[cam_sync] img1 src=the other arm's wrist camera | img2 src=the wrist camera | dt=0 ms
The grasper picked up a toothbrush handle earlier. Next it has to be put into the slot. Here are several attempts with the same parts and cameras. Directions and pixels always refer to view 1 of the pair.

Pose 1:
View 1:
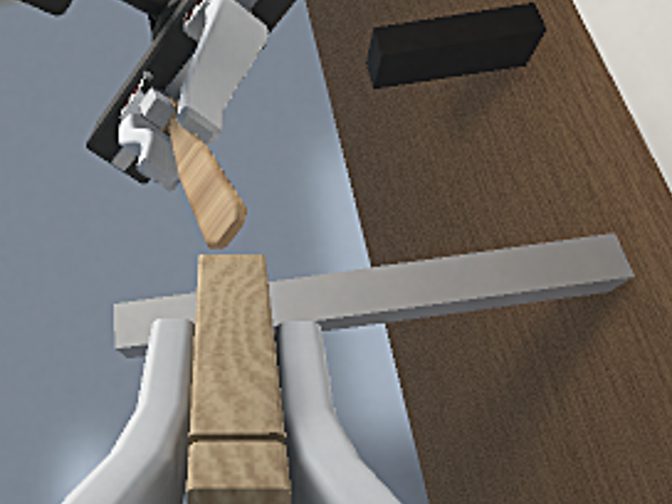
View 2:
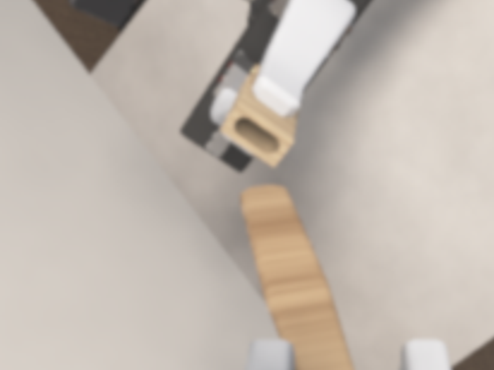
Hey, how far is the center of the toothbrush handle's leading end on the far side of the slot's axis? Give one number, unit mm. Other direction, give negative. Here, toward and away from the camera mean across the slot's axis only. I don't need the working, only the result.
6.1

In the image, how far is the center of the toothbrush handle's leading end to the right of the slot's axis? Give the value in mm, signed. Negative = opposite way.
0.0

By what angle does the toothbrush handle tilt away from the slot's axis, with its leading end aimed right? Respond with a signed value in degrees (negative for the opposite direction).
12

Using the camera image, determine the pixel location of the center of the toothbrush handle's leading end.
(230, 233)

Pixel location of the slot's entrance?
(231, 299)

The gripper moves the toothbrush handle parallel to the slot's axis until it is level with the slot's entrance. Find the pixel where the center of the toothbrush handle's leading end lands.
(232, 324)

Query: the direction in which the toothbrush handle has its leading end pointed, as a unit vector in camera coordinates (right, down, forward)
[0.19, 0.39, -0.90]

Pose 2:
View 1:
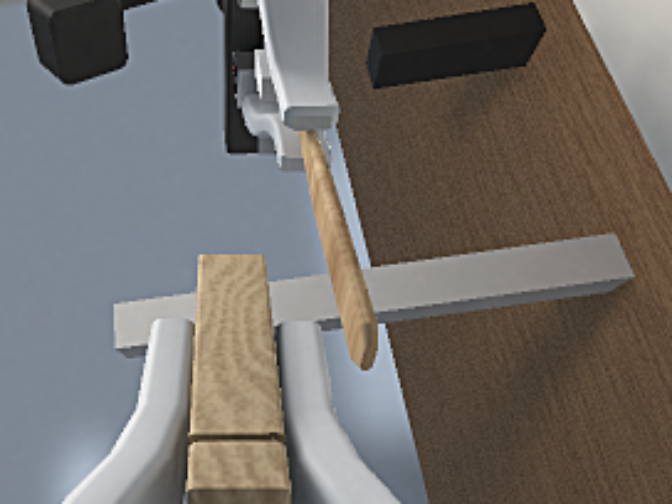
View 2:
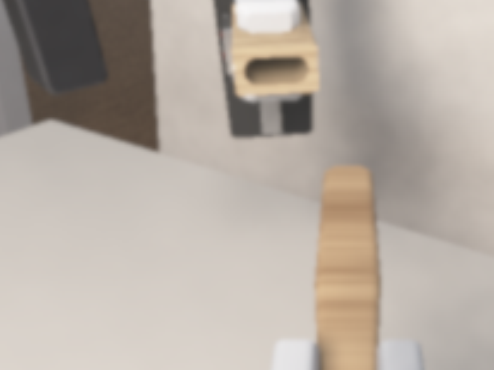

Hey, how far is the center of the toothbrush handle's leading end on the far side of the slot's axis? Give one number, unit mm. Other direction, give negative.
22.7

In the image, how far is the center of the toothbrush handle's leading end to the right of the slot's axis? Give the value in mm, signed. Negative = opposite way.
23.7

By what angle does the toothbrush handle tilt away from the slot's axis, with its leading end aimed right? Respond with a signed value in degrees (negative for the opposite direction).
1

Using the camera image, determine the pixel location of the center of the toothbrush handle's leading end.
(368, 358)

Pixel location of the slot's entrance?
(231, 299)

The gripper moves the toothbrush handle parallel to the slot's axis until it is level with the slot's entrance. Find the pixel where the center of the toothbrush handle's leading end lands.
(371, 367)

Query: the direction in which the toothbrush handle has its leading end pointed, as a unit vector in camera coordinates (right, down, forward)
[0.04, 0.67, -0.74]
